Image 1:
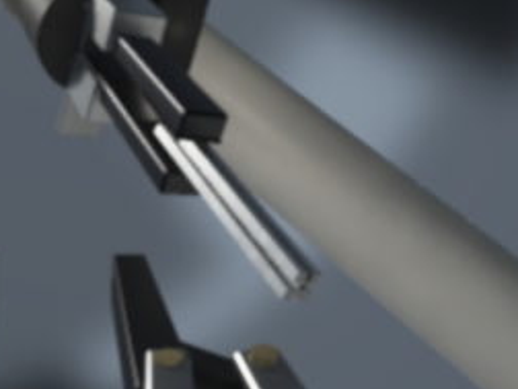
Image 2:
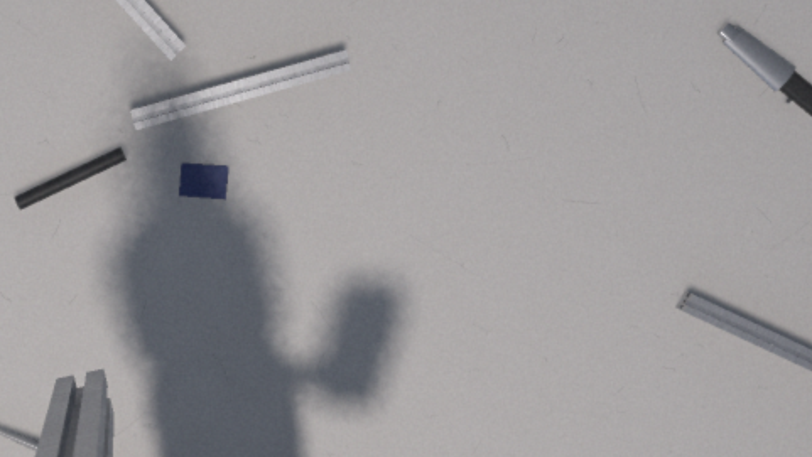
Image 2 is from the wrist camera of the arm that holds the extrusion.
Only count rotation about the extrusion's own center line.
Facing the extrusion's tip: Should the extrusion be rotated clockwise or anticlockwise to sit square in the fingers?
Anticlockwise
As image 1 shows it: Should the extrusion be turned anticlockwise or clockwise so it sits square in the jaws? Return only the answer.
Anticlockwise
